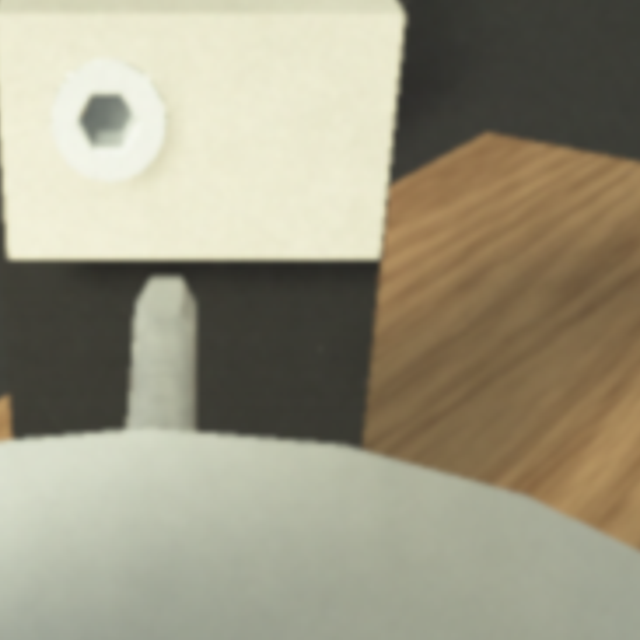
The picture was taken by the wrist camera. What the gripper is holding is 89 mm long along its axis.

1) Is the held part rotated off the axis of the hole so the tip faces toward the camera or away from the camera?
toward
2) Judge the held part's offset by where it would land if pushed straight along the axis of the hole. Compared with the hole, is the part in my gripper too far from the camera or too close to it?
It's too far from the camera.
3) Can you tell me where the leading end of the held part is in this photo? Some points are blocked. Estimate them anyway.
(166, 301)
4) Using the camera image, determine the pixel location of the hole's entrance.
(108, 122)
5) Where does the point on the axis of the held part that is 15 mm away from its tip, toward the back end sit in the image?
(164, 362)
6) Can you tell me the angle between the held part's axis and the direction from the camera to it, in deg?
24
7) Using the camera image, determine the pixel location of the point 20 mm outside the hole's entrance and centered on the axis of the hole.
(104, 172)
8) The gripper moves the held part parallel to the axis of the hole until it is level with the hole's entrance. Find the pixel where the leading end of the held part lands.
(163, 191)
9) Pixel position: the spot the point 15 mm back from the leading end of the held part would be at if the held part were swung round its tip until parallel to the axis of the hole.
(167, 357)
